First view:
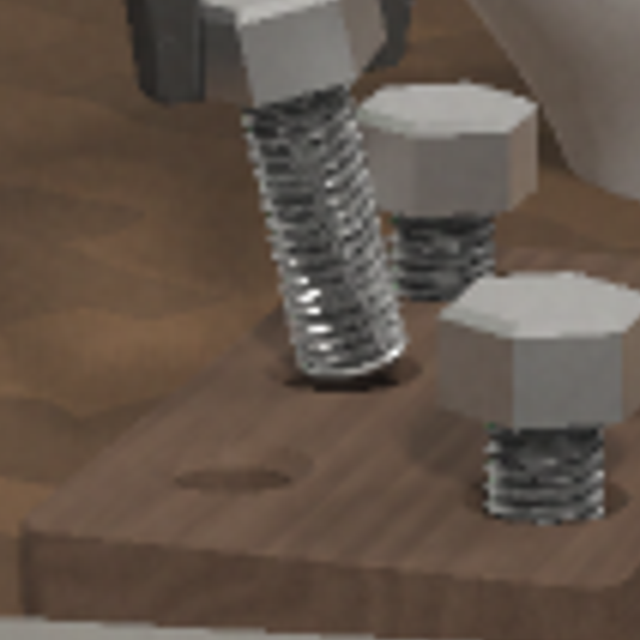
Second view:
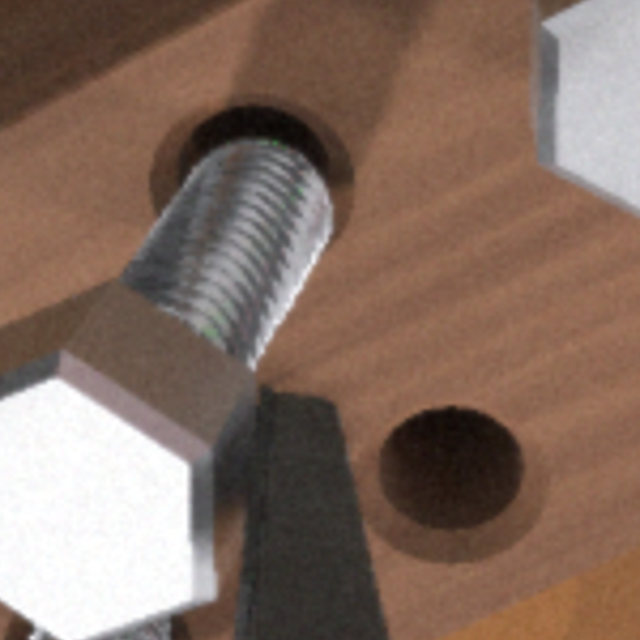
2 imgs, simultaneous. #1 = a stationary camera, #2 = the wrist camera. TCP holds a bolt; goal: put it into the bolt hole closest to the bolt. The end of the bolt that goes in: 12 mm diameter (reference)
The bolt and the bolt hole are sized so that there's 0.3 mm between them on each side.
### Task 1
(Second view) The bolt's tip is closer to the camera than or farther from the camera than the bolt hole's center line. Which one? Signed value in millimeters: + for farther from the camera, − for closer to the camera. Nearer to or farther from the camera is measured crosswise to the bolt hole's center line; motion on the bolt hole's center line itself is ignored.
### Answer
0.5
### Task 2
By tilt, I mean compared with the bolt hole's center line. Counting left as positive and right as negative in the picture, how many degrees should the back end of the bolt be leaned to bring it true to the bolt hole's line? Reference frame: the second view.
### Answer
-13°
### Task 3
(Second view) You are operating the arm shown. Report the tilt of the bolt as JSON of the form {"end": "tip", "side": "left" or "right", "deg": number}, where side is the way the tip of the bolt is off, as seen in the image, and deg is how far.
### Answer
{"end": "tip", "side": "right", "deg": 13}
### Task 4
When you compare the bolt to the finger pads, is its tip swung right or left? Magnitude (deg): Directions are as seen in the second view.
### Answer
13 degrees right
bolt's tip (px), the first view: (352, 356)
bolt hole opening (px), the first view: (342, 369)
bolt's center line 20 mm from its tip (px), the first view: (314, 184)
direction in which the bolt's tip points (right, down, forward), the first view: [0.22, 0.92, 0.34]
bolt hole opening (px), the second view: (252, 186)
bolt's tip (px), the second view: (262, 202)
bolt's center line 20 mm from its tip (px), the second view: (184, 324)
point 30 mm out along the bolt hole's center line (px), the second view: (226, 400)
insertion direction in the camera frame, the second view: [0.02, -0.35, 0.94]
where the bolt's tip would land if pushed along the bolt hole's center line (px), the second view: (263, 194)
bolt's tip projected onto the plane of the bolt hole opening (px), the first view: (353, 369)
